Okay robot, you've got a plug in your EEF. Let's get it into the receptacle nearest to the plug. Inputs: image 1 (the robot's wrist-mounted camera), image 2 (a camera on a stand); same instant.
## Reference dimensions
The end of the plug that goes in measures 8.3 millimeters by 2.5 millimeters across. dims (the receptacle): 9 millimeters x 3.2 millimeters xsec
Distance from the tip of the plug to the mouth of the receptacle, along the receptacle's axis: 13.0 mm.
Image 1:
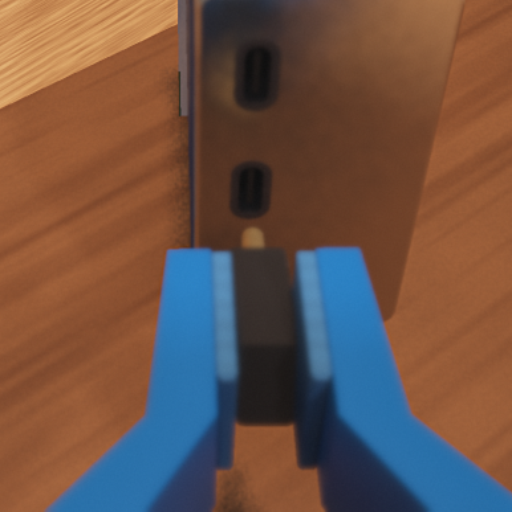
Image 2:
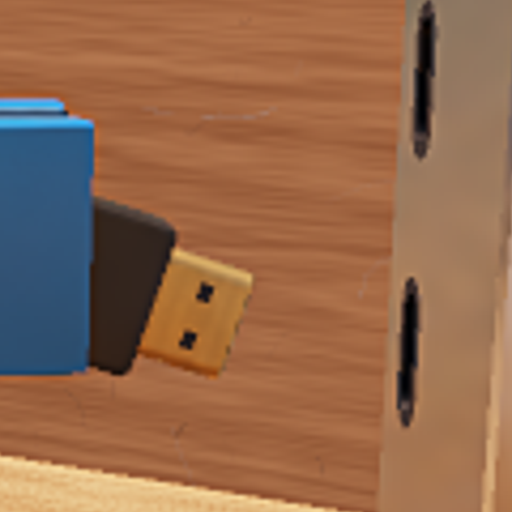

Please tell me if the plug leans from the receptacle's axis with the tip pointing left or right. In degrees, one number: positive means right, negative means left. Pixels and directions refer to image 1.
-1
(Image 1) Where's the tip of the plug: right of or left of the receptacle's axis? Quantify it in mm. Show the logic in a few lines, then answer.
Tip at x=251, y=256, receptacle at x=250, y=190
Gap along the axis ≈ 13.0 mm
Pushed straight in, it lands at x=246, y=180
Its miss has a component of 3.8 px left
Scale that way ≈ 7.57 px/mm
Offset = 3.8 / 7.57 = 0.5 mm
=> Left, 0.5 mm
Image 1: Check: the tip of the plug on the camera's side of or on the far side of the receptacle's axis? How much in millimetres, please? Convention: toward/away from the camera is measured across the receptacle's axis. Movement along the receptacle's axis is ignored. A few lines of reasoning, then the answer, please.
Image 1: tip at x=251, y=256, receptacle at x=250, y=190
Image 2: tip at x=235, y=327, receptacle at x=408, y=352
Let g be the gap along the axis, d the offset away from image 1's camera, and s the offset to the right in image 1
s ≈ -0.5 mm
In image 1 it looks 8.0 mm out along the axis: 0.72 g + 0.69 d = 8.0
In image 2 it looks -2.0 mm across the axis (down is positive): 1.0 d + 0.08 s = -2.0
Solving: g = 13.0 mm, d = -2.0 mm
=> Camera's side, 2.0 mm
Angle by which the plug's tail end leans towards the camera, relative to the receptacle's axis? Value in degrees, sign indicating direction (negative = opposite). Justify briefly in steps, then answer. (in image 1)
Tip at x=251, y=256
20 mm back along its center line: x=262, y=356
If it were straight, that would be at x=262, y=396
The difference has a component of 32.6 px towards the camera
At about 5.27 px/mm, that's 32.6 / 5.27 = 6.2 mm
Its tail end leans asin(6.2 / 20) = 18° that way, so its tip points away from the camera
=> 18
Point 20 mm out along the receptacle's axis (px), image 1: x=260, y=311
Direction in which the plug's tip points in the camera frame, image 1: [0.04, -0.44, 0.90]
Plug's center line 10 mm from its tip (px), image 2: x=109, y=286
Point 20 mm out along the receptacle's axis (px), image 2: x=142, y=355
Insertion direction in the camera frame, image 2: [1.00, -0.02, 0.05]
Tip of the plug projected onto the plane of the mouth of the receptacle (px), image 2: x=407, y=325
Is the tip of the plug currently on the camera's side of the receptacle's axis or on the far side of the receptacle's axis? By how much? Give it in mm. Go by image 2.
Far side, 0.4 mm
